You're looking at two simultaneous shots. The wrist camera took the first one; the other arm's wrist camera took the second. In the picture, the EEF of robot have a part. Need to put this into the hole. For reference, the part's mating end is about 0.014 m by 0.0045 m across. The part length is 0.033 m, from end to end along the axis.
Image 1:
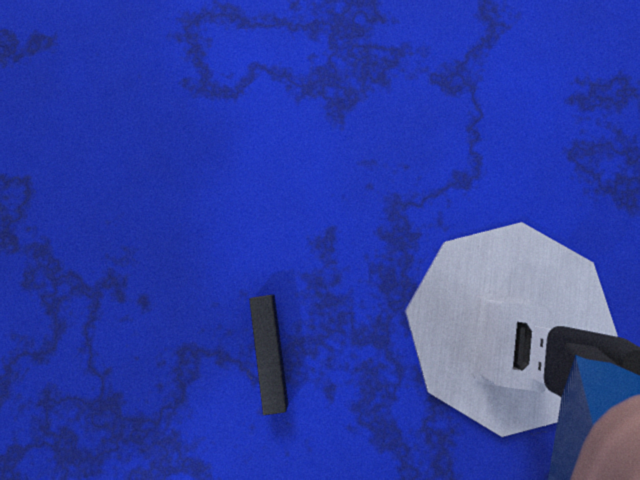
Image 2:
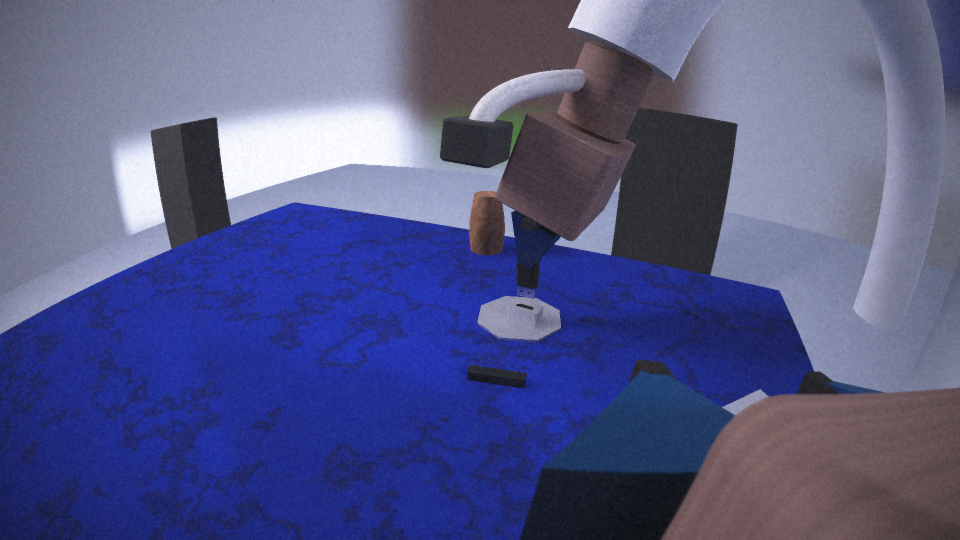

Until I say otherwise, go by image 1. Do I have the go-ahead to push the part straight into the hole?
Yes. It's lined up and straight, so slide it straight in.
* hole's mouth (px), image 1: (522, 346)
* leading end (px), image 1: (540, 352)
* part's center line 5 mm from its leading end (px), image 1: (550, 356)
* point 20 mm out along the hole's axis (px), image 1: (563, 360)
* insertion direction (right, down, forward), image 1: [0.01, 0.10, 0.99]
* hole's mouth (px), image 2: (525, 306)
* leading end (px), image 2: (526, 295)
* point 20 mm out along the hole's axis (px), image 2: (527, 283)
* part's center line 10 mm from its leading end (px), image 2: (527, 284)
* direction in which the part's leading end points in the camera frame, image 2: [-0.01, 0.91, 0.42]
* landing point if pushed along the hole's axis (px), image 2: (525, 306)
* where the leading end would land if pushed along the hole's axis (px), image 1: (522, 346)
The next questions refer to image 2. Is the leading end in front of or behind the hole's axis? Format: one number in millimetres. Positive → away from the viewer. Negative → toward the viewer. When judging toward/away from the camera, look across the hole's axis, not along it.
0.0
